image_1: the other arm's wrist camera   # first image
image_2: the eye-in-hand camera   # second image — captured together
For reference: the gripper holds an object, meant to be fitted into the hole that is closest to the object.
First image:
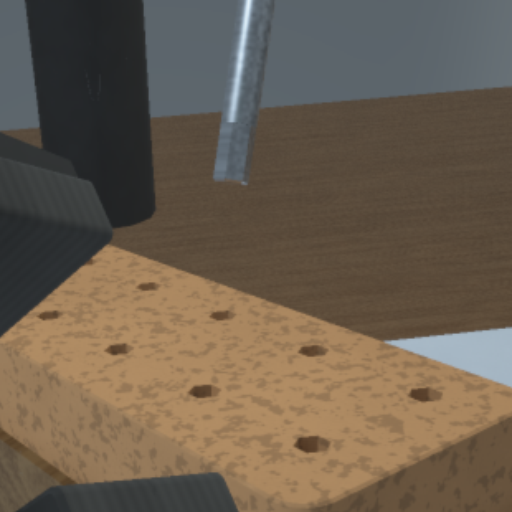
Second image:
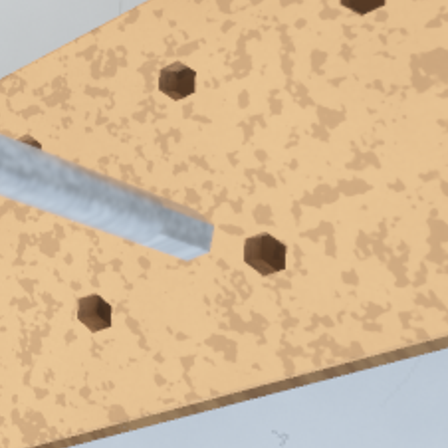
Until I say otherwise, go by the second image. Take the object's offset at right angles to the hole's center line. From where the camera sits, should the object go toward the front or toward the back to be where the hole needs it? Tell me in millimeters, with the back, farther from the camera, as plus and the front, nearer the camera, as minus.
+6.7 mm
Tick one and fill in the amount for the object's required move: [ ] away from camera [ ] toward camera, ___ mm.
Away from camera, 6.7 mm
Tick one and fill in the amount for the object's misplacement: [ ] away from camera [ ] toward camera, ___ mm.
Toward camera, 6.7 mm
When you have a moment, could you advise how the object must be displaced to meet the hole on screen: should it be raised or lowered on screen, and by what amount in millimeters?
Lowered, 3.7 mm
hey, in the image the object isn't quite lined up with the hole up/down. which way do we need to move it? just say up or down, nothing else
down
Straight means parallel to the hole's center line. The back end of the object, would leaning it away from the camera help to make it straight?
No
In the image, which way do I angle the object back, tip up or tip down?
Tip up
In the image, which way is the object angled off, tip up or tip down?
Tip down
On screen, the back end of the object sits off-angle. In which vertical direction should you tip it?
Down
